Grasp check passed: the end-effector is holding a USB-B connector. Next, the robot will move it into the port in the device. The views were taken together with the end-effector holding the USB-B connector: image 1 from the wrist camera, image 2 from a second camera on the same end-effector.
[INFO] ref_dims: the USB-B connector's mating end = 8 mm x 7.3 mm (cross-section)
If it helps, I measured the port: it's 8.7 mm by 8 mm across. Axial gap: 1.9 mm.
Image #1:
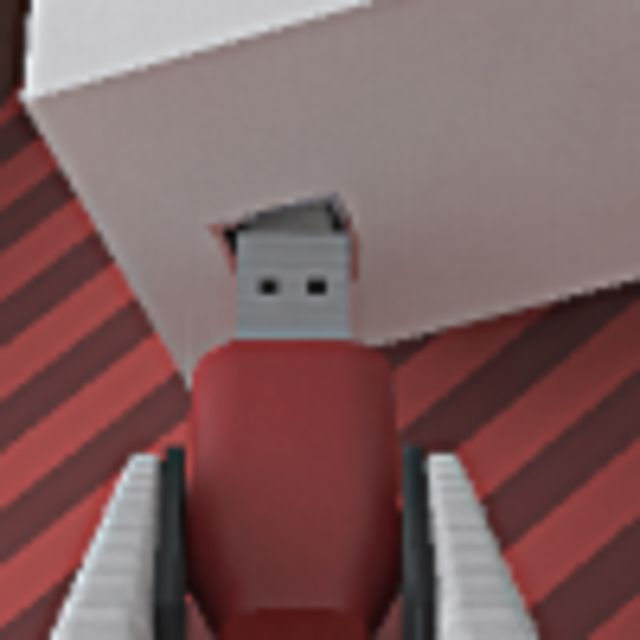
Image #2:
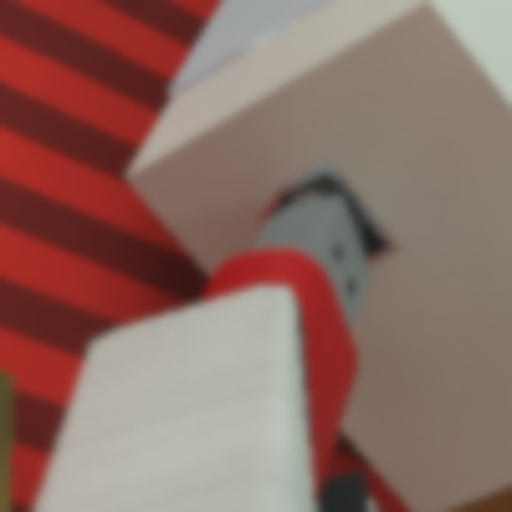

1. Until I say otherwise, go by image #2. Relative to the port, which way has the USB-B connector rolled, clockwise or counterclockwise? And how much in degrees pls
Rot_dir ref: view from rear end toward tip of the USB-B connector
clockwise, 20°
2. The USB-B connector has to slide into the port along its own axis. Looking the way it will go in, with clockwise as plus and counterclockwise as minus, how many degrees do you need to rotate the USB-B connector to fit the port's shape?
-20°
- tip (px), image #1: (292, 268)
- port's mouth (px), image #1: (293, 249)
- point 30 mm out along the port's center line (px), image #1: (304, 582)
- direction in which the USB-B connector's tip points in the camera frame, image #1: [0.00, -0.57, 0.82]
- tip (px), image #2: (316, 240)
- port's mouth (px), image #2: (323, 228)
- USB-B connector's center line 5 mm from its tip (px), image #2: (304, 272)
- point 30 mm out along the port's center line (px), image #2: (223, 452)
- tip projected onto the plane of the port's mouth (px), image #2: (322, 227)
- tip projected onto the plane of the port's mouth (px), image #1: (292, 249)
